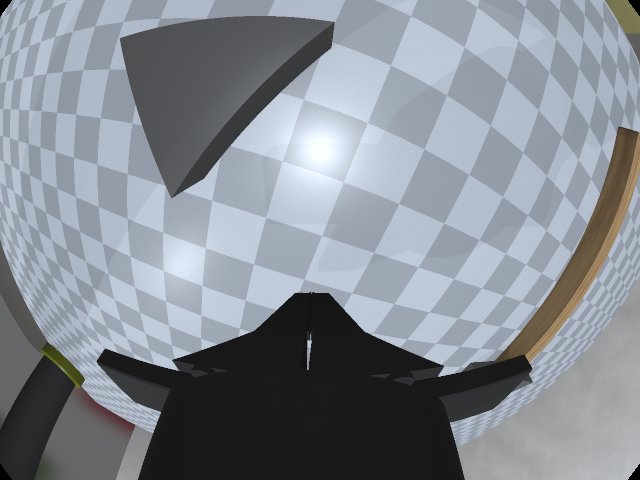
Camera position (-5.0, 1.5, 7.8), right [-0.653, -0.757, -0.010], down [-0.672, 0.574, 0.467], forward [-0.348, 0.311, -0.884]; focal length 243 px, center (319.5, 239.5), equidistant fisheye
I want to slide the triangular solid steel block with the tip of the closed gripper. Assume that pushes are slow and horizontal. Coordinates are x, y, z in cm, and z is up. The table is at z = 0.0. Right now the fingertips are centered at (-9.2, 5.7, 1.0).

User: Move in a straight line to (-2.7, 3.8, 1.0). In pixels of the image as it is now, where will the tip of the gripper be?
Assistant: (211, 123)

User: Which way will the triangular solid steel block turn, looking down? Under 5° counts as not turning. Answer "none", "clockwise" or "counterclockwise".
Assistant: clockwise
